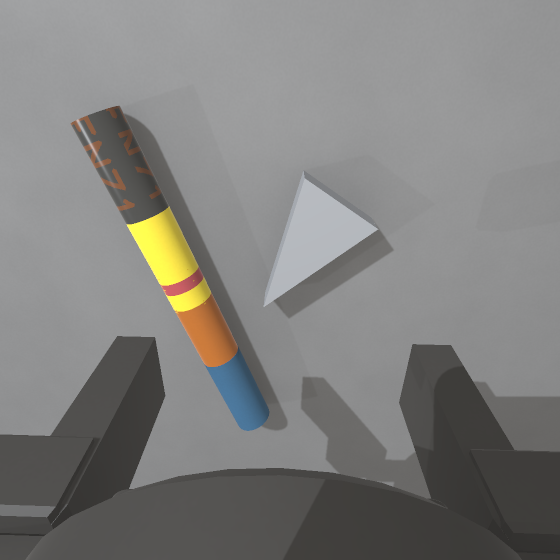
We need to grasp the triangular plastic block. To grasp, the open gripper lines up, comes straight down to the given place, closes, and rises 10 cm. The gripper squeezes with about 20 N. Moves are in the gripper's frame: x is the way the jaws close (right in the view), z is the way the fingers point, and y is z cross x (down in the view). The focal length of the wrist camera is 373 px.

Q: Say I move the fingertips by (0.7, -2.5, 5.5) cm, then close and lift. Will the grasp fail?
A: No.
